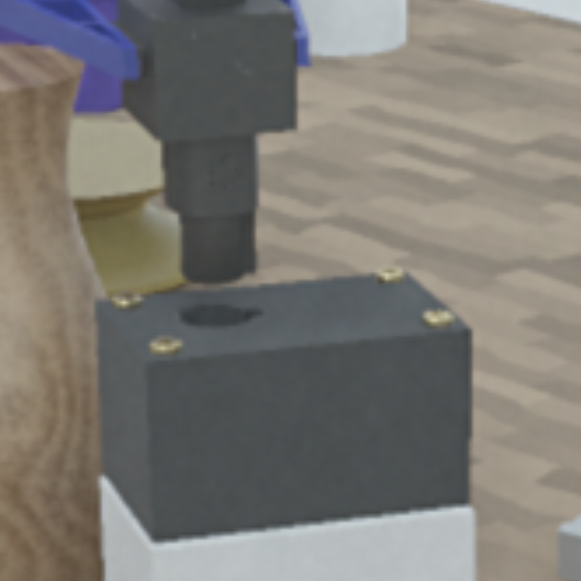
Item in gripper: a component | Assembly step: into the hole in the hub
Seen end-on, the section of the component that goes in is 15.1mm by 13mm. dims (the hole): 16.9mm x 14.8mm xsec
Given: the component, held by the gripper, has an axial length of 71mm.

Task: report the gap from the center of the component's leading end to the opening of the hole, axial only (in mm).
8 mm
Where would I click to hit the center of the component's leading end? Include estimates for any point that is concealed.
(213, 275)
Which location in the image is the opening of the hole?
(214, 315)
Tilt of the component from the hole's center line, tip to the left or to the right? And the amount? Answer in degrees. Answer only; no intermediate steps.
0°
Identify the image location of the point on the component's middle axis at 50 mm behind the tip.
(205, 26)
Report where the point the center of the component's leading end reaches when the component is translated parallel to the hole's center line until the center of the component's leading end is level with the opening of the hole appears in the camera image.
(214, 315)
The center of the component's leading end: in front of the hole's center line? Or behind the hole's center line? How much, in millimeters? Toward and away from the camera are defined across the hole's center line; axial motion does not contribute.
Unclear from this view: probably between 4 mm in front and 6 mm behind. A closer look or another angle would help.
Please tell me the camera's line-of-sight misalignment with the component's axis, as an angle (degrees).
73°
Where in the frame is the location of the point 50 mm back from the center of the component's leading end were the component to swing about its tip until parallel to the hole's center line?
(205, 26)
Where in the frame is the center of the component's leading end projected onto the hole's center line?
(213, 275)
